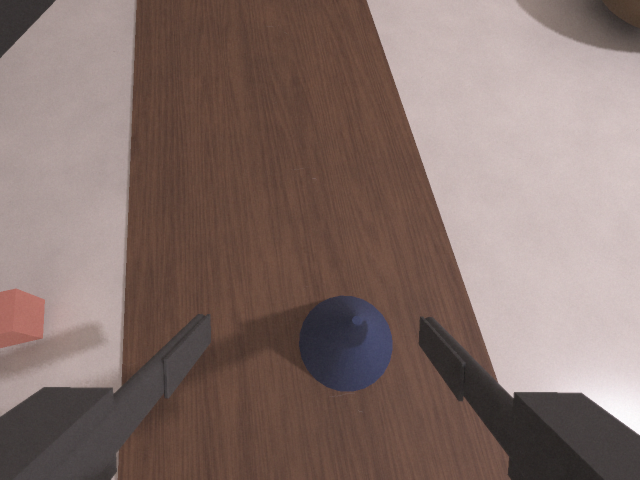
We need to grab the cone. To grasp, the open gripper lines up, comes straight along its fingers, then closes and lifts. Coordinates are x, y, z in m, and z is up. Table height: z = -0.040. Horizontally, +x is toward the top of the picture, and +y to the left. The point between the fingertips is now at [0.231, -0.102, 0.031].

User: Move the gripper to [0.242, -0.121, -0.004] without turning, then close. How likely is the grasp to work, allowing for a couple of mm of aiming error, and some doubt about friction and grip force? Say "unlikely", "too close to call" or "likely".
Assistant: likely

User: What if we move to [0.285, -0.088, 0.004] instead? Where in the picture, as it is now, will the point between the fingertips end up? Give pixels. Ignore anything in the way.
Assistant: [289, 234]

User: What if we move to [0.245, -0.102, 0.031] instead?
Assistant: [315, 294]

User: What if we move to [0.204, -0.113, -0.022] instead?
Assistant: [337, 403]

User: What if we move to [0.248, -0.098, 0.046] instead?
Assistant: [306, 277]

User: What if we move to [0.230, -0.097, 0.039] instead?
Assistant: [302, 327]

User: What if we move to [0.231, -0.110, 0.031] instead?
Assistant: [336, 329]

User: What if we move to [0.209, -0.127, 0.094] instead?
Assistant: [427, 376]
